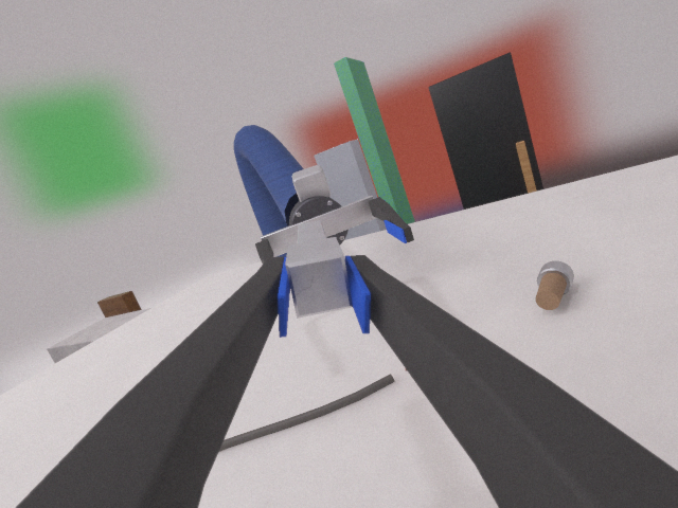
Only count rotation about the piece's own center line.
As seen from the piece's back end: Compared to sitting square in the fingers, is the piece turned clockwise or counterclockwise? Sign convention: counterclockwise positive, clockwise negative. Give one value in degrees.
10
